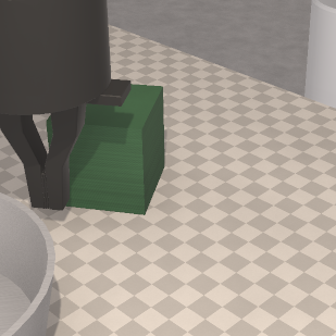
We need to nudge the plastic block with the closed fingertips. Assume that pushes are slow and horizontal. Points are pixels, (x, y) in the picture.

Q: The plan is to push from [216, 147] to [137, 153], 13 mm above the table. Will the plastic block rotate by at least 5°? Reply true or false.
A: true
